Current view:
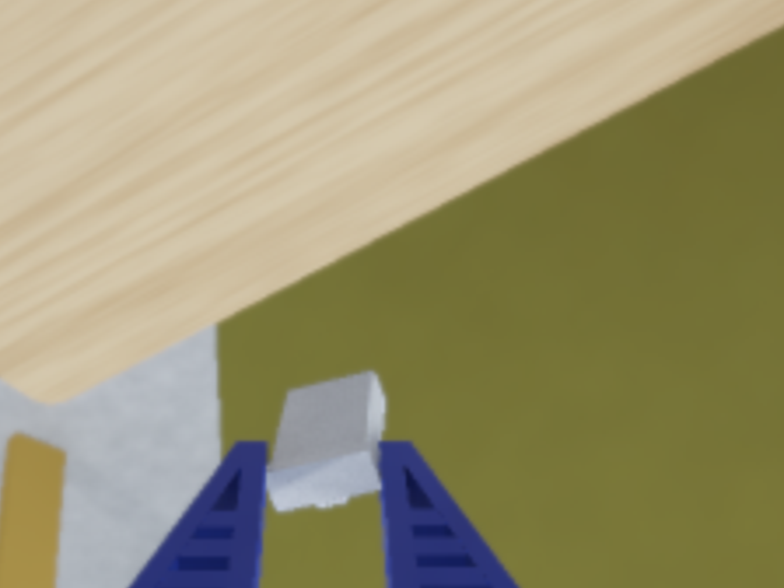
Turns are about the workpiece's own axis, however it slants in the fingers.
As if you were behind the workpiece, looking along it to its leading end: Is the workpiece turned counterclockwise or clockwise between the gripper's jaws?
Counterclockwise
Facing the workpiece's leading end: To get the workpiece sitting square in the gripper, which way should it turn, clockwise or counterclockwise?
Counterclockwise
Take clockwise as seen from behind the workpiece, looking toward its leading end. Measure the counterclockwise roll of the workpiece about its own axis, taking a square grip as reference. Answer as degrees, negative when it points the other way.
19
